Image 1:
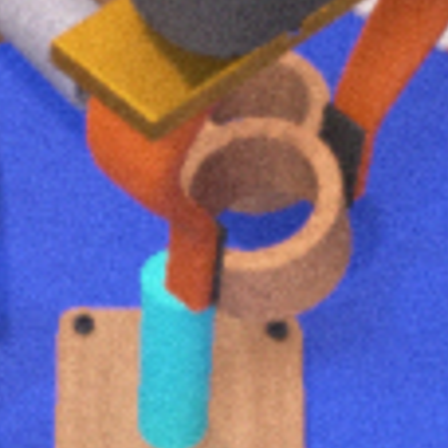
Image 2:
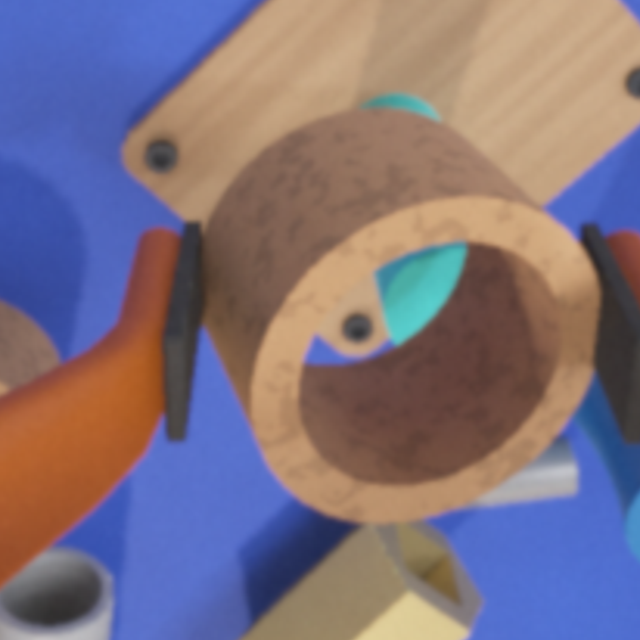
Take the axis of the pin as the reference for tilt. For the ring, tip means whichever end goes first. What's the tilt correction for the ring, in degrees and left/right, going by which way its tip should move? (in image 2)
14° right
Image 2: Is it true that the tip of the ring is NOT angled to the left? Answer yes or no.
no
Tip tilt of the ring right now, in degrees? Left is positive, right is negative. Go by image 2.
+14°
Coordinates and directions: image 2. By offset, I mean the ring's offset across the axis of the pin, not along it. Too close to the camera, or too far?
Too close.
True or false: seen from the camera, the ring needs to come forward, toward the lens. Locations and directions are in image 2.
False
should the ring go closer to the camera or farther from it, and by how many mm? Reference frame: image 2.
farther from the camera, 14.7 mm
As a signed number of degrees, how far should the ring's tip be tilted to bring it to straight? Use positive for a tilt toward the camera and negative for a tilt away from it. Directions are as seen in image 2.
-6°
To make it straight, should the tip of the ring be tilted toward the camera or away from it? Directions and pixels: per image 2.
The tip should be tilted 6° away from the camera.
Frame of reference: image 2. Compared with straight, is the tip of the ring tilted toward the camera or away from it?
The tip is tilted 6° toward the camera.
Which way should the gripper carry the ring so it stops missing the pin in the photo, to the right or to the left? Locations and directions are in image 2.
It should carry it to the right.
